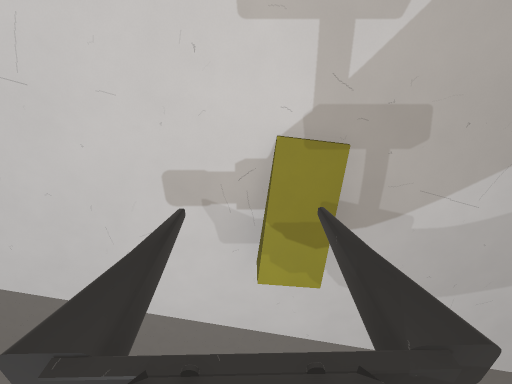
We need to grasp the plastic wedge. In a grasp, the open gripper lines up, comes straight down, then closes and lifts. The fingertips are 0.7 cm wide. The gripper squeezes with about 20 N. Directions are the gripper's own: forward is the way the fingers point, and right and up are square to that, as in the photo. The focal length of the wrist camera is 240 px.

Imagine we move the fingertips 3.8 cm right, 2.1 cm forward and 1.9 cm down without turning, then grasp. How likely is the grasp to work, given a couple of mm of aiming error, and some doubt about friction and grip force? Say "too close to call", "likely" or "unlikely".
likely
